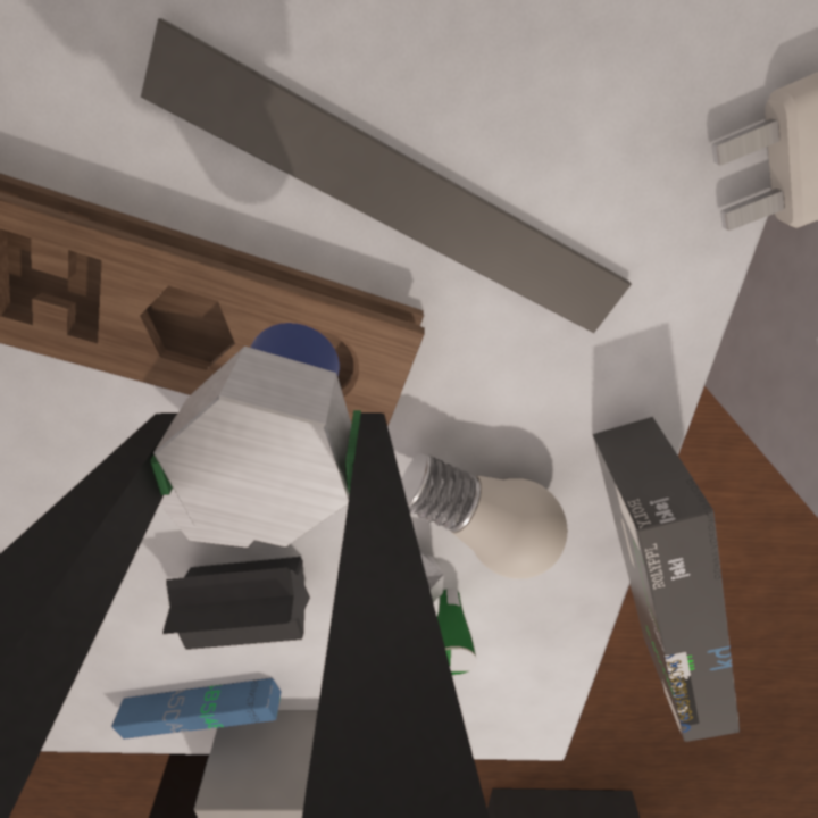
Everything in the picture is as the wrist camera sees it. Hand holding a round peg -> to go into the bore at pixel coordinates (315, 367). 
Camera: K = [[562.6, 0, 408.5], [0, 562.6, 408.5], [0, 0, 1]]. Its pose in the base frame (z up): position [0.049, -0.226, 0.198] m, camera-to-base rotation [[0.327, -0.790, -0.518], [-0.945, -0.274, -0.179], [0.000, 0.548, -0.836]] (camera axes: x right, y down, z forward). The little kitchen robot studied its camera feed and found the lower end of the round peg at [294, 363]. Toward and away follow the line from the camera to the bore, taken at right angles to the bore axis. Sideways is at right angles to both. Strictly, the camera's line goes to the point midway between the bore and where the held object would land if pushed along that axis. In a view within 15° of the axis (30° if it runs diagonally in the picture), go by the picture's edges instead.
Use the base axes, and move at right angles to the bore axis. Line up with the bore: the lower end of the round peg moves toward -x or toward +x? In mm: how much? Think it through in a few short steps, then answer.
Move to the right ≈ 6.7 mm, along [-0.03, -1.00, 0.00]
Move away from the viewer ≈ 18.4 mm, along [-1.00, 0.03, 0.00]
x: 6.7 × -0.03 + 18.4 × -1.0 = -18.6 mm
So: -x, 18.6 mm

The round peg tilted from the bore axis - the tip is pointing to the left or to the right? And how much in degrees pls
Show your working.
Tip at [294, 363]
50 mm back along its center line: [257, 474]
If it were straight, that would be at [254, 475]
The difference has a component of 2.1 px to the right
At about 4.74 px/mm, that's 2.1 / 4.74 = 0.4 mm
Its tail end leans asin(0.4 / 50) = 0° that way
So: 0°

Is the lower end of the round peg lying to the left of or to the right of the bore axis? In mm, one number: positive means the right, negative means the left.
-6.7

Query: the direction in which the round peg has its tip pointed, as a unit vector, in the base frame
[-0.01, 0.01, -1.00]

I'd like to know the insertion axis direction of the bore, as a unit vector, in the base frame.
[0.00, 0.00, -1.00]

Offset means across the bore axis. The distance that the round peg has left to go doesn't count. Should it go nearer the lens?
No

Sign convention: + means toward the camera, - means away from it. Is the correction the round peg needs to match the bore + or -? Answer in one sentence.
The correction is -.
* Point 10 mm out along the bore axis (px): [311, 381]
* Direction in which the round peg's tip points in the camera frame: [-0.01, -0.55, 0.84]
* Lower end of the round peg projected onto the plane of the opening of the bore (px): [310, 316]
